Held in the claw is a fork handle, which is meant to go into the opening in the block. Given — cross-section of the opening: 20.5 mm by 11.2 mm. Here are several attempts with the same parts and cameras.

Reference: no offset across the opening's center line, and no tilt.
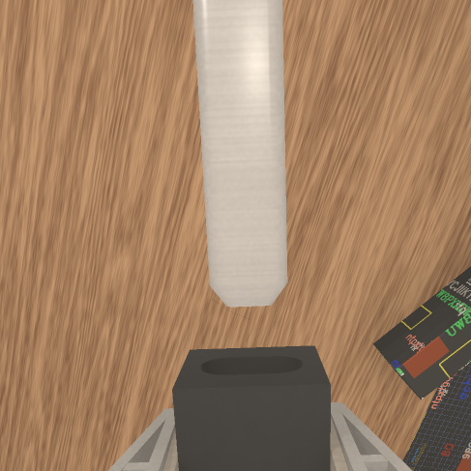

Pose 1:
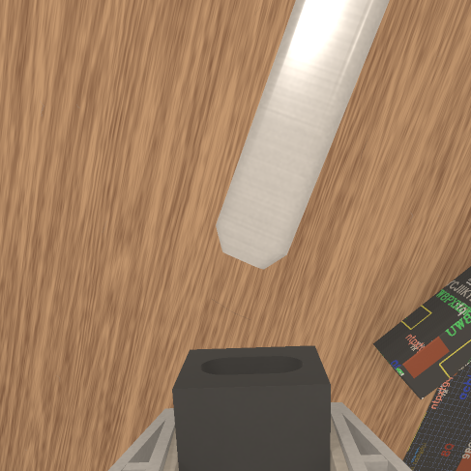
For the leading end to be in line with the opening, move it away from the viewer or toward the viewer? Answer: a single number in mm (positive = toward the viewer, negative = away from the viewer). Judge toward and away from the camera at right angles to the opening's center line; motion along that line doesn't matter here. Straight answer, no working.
1
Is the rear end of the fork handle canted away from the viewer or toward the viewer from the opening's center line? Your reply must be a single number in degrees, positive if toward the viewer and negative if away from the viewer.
2
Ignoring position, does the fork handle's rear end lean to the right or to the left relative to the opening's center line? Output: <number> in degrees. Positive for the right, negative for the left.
23
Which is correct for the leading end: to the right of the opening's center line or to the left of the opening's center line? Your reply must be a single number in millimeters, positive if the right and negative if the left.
-1

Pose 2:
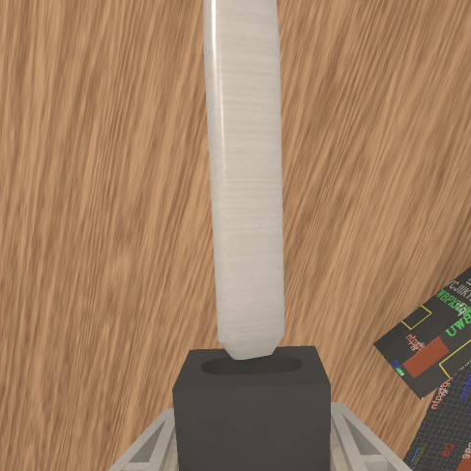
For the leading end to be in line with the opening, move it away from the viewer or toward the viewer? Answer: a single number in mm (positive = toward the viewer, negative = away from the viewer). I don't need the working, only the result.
5
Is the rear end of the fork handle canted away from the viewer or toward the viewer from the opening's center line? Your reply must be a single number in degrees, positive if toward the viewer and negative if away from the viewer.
-1
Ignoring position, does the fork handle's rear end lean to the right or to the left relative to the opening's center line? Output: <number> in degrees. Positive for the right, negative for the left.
0
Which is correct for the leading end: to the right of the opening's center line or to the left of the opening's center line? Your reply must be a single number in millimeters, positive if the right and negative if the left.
0

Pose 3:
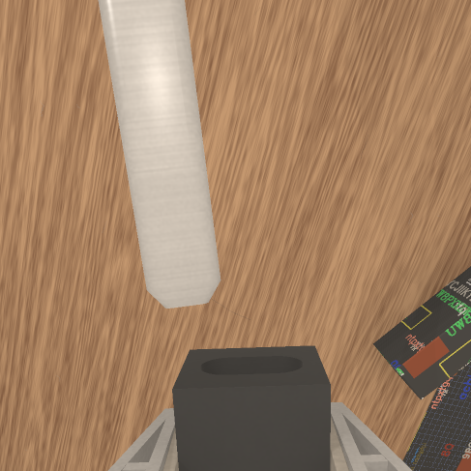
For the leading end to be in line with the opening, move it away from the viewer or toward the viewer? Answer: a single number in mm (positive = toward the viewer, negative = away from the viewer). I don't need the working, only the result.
5
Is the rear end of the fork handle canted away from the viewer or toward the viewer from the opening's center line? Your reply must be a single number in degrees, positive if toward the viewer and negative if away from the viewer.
-1
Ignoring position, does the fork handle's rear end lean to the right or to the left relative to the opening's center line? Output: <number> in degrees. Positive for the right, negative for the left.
-4
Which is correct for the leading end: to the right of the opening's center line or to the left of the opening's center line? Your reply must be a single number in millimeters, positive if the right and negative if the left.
-12

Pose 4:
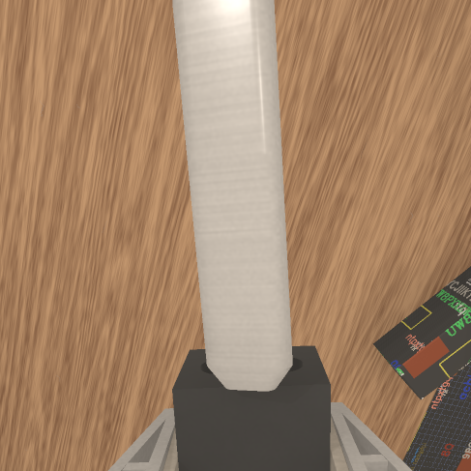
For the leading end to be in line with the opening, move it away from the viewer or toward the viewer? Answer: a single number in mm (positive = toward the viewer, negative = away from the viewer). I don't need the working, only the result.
-16
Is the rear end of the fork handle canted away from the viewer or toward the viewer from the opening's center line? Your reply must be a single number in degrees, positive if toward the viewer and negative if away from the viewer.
-1
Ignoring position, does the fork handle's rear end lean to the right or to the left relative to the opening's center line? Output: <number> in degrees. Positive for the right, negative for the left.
-2
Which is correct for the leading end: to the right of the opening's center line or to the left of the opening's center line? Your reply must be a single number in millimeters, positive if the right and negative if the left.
0

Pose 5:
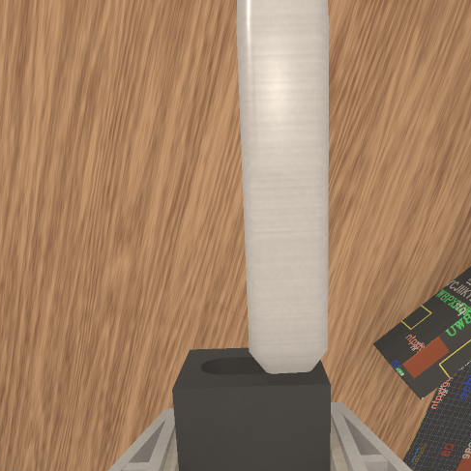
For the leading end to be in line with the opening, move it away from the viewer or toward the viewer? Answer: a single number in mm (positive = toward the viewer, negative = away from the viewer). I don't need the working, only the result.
-4
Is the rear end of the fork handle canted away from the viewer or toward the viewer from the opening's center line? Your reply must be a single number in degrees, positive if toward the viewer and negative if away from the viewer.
0
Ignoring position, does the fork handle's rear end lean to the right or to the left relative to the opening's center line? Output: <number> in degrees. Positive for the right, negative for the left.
0
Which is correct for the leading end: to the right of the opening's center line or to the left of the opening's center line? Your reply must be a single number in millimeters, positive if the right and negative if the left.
7

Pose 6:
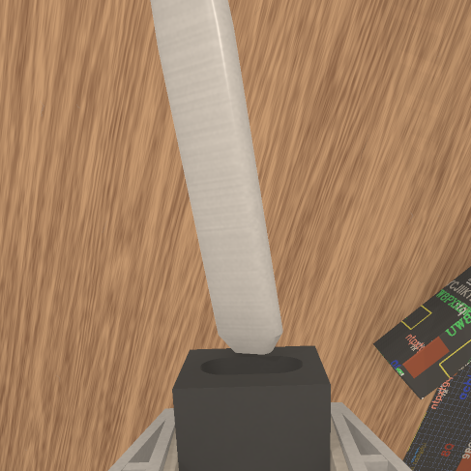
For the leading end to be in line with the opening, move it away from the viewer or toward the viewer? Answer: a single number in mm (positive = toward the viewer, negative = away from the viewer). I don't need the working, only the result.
5
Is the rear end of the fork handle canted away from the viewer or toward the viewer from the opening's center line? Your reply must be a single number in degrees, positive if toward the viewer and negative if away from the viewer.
5
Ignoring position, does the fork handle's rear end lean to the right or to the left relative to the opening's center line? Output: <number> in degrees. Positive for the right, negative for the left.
-8
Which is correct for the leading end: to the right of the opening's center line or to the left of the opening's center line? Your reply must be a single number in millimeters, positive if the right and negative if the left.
0

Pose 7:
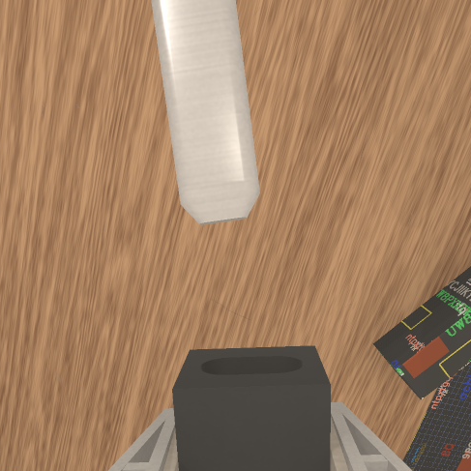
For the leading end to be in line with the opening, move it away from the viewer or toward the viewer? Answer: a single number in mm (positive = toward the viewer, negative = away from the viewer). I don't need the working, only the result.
1
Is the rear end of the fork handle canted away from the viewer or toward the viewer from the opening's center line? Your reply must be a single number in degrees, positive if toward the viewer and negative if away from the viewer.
-9
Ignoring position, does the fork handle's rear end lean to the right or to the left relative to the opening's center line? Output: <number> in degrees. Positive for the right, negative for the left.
-5
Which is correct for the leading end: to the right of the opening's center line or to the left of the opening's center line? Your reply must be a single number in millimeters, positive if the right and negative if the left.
-4
